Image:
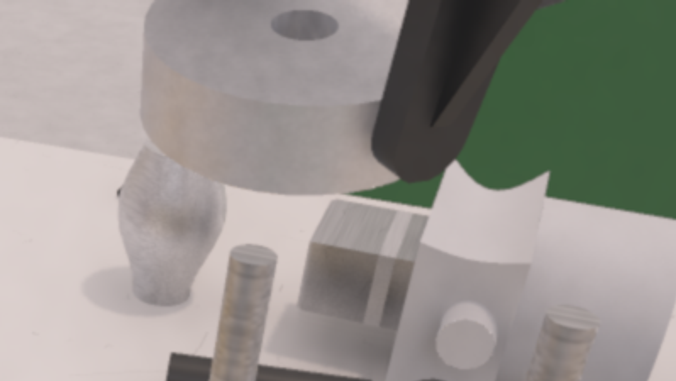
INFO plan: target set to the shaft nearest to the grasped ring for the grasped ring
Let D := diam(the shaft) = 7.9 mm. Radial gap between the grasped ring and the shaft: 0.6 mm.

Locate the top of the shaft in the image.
x=253, y=254
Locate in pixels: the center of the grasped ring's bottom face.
x=292, y=112
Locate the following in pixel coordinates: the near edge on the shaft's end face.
x=251, y=264
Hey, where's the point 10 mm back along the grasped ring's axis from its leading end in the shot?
x=301, y=48
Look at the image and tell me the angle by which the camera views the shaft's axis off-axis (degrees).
65
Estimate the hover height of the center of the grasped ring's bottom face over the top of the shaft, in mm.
29.5
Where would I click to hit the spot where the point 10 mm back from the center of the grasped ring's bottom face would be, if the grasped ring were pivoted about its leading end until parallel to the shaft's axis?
x=305, y=43
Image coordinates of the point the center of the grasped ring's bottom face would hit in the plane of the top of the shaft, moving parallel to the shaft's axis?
x=260, y=294
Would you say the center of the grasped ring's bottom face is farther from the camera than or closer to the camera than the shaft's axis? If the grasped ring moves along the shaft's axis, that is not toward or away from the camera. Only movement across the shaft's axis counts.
Closer
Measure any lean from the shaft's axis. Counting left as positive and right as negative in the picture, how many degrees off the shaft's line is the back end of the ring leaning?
2°
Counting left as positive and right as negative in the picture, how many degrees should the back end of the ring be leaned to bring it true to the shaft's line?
-2°
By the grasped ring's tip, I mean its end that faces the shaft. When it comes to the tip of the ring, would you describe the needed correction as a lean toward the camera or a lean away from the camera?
Toward
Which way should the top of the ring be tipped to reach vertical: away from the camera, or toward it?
away
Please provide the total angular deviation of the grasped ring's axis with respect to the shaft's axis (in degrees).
10
